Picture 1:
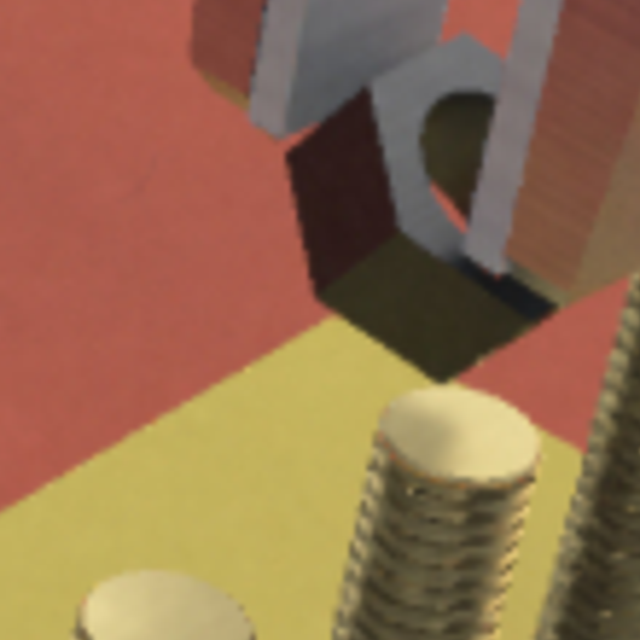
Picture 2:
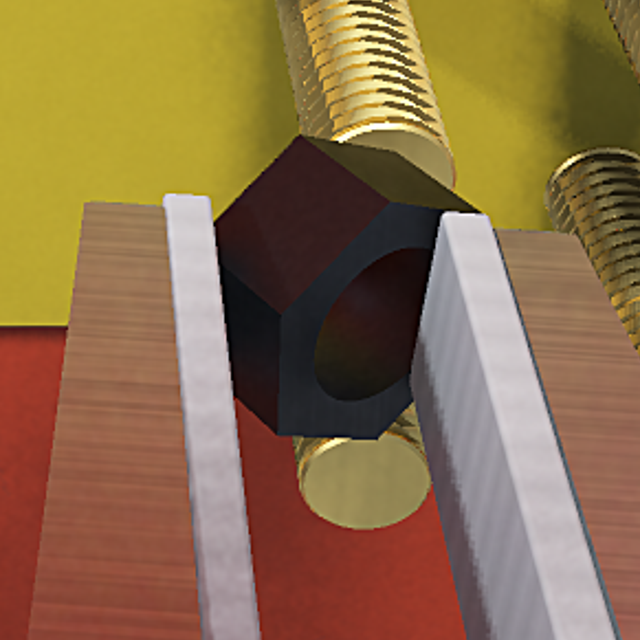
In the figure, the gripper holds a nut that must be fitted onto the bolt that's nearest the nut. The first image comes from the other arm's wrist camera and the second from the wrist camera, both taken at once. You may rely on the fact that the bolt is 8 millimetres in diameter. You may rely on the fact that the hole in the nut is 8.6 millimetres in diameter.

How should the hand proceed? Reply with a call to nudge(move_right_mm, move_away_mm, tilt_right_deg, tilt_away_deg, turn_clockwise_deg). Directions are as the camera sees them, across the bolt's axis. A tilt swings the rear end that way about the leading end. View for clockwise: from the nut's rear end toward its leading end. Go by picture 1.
nudge(4.4, -3.7, -29, 18, 0)
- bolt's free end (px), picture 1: (461, 432)
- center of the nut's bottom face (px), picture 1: (406, 246)
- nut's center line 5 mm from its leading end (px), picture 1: (472, 194)
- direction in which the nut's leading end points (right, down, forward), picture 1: [-0.50, 0.36, 0.79]
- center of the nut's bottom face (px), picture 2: (292, 251)
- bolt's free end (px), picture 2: (384, 183)
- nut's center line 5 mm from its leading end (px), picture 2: (358, 304)
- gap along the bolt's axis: 7 mm
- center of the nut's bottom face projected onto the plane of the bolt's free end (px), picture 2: (278, 168)
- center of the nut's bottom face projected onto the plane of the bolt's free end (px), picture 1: (378, 369)

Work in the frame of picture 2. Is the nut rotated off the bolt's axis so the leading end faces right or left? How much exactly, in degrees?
33° left
